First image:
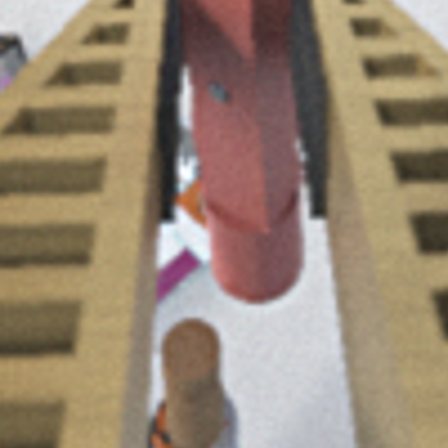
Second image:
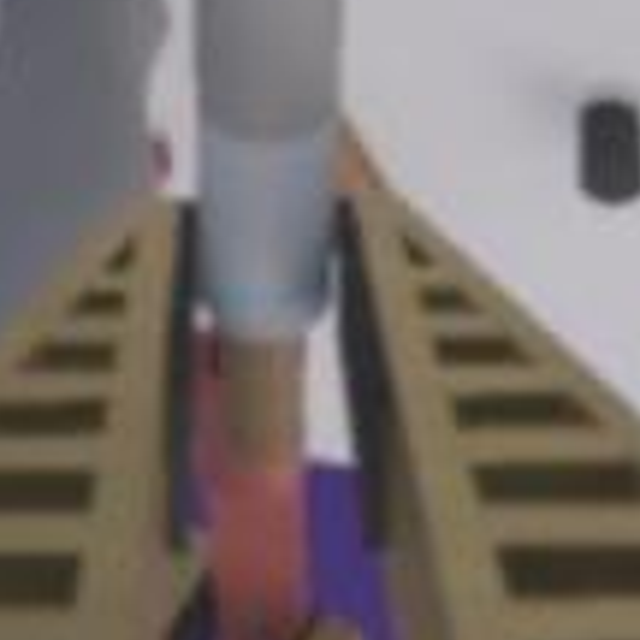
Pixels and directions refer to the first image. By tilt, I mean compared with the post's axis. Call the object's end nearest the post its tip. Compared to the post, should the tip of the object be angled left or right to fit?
Left.
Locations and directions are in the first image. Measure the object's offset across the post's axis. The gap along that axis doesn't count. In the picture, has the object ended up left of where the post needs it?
No
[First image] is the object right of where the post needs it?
yes
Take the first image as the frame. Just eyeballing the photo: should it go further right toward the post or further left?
It should go further left.
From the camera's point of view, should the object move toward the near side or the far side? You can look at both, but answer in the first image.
Toward the near side.
